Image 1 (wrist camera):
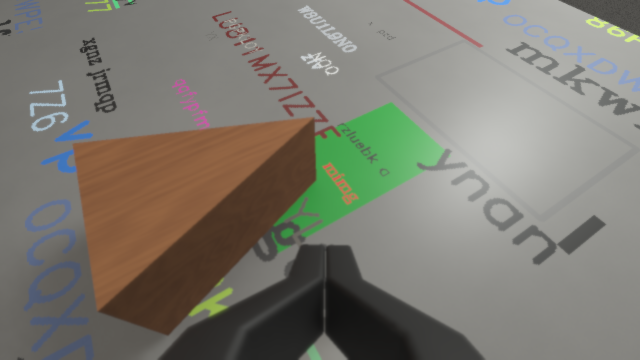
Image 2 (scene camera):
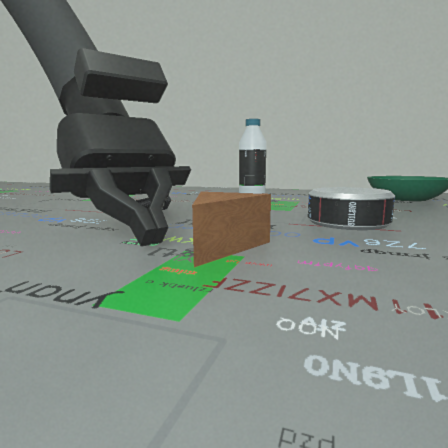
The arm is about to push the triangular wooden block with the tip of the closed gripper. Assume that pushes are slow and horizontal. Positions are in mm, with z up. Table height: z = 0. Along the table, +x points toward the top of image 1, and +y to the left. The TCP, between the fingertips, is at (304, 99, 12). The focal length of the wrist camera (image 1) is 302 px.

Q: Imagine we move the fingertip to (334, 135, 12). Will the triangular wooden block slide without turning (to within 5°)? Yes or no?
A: No

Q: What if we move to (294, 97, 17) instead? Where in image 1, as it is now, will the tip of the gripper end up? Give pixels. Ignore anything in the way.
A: (330, 294)

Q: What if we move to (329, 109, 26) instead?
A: (296, 189)

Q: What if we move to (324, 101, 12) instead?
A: (318, 218)
